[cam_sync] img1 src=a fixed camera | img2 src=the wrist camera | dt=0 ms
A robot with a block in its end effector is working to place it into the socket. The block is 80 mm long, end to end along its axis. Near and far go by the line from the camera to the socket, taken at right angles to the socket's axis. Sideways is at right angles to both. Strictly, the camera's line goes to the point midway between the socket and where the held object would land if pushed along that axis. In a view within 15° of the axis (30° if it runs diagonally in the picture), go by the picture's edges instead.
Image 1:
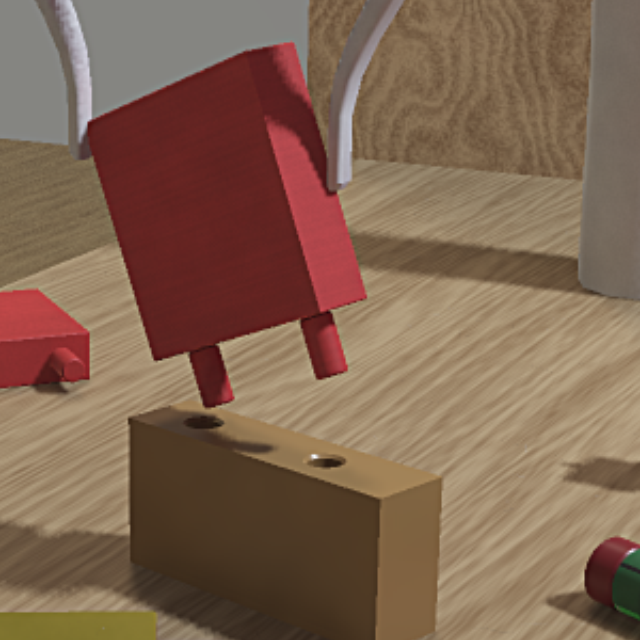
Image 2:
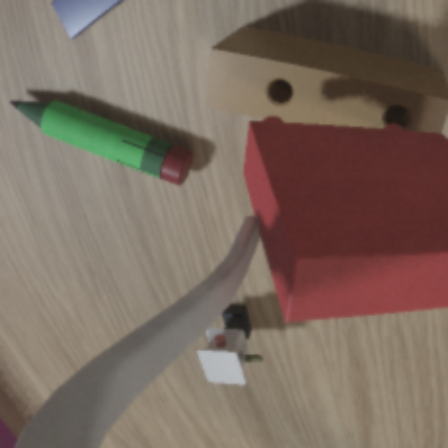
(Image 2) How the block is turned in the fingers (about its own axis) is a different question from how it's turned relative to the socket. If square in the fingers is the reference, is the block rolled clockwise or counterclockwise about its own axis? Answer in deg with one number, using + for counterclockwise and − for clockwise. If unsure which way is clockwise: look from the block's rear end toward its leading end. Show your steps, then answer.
Across its leading end, its midline runs from (259, 126) to (401, 134)
Square in the fingers, that would run from (259, 144) to (403, 117)
So it's rolled about 15° clockwise
Answer: -15

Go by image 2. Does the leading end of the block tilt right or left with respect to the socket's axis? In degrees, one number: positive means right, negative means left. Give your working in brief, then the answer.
Leading end at (333, 130)
50 mm back along its center line: (385, 209)
If it were straight, that would be at (310, 205)
The difference has a component of 73.5 px right
At about 3.89 px/mm, that's 73.5 / 3.89 = 18.9 mm
Its rear end leans asin(18.9 / 50) = 22° that way, so its leading end points left
Answer: -22

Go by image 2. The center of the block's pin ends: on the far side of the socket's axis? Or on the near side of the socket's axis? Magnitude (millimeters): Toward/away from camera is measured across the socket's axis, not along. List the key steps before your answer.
Image 2: leading end at (333, 130), socket at (338, 104)
Image 1: leading end at (274, 390), socket at (262, 441)
Let g be the gap along the axis, d the offset away from image 2's camera, and s the offset to the right in image 2
s ≈ 1.1 mm
In image 2 it looks 8.7 mm out along the axis: 0.35 g + 0.94 d - 0.01 s = 8.7
In image 1 it looks 12.8 mm out along the axis: 0.95 g + 0.2 d + 0.24 s = 12.8
Solving: g = 12.2 mm, d = 4.7 mm
Answer: far side, 4.7 mm
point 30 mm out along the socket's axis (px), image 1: (264, 327)
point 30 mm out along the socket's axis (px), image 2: (327, 137)
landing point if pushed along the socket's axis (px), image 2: (337, 117)
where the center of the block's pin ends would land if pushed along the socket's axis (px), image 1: (273, 436)

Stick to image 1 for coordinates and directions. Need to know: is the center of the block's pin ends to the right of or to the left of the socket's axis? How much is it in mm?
right, 2.9 mm

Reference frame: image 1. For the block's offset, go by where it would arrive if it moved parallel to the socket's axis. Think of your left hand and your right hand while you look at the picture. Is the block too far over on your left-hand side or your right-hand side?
It's too far over on the right-hand side.

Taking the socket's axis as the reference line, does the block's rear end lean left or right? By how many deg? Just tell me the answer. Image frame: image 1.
left, 17°

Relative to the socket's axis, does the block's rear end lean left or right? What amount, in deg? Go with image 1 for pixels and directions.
left, 17°

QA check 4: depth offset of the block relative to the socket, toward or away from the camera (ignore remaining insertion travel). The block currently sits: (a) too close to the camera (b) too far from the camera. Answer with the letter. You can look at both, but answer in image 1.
b

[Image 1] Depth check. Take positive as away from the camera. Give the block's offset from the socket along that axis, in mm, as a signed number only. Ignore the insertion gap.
+3.9
